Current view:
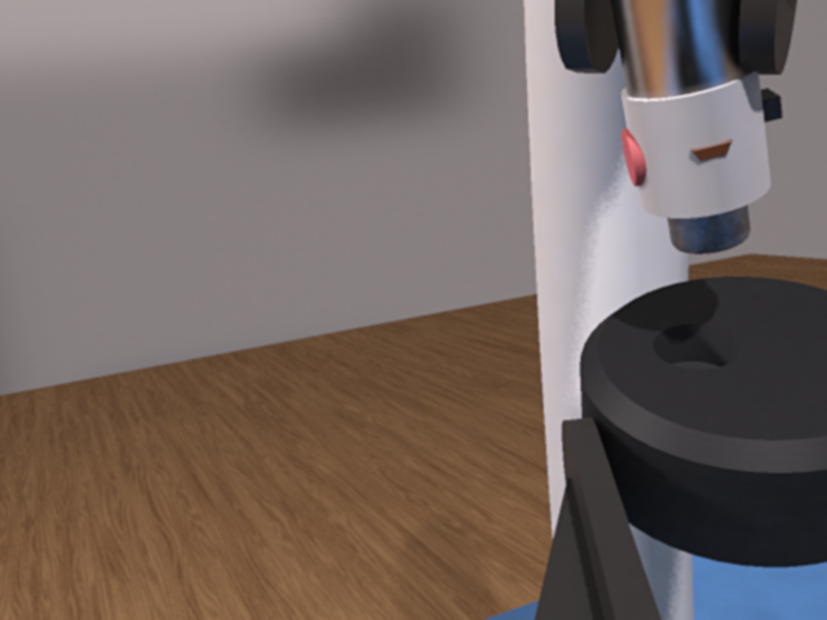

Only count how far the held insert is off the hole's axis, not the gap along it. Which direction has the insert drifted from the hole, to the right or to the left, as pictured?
It has drifted to the right.

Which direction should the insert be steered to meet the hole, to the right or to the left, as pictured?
It should be steered to the left.

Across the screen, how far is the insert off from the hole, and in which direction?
1.1 mm to the right

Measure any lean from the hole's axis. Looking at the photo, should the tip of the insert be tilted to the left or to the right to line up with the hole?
To the left.

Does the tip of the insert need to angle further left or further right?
Further left

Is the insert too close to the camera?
No.

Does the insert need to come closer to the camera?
Yes.

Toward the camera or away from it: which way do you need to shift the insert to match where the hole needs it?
Toward

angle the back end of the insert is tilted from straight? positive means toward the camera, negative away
-2°
